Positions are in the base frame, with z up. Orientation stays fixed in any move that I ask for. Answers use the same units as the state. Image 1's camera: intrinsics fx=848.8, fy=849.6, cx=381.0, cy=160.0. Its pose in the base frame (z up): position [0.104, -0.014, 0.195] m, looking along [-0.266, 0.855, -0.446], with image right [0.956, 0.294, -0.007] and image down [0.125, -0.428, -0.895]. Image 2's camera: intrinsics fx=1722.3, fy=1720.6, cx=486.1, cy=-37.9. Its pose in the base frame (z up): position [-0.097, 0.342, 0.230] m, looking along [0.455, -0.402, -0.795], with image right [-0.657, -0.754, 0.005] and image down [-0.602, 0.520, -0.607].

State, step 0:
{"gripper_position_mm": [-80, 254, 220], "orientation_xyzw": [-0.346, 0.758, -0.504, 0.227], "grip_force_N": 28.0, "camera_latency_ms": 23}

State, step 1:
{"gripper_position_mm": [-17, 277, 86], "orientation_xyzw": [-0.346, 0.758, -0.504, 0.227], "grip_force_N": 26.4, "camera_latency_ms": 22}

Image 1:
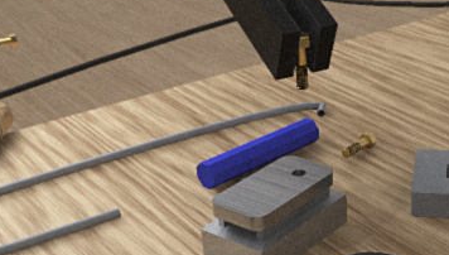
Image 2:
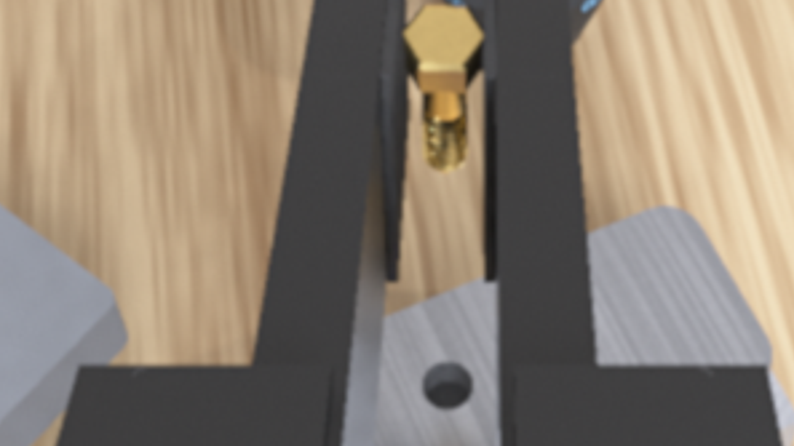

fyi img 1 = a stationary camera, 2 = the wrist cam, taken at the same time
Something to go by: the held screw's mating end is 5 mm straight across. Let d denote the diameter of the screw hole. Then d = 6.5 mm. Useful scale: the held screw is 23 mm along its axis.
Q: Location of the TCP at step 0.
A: [-80, 254, 220]
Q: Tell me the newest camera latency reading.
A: 22 ms
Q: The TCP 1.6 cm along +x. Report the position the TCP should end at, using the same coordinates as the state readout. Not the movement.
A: [-1, 277, 86]
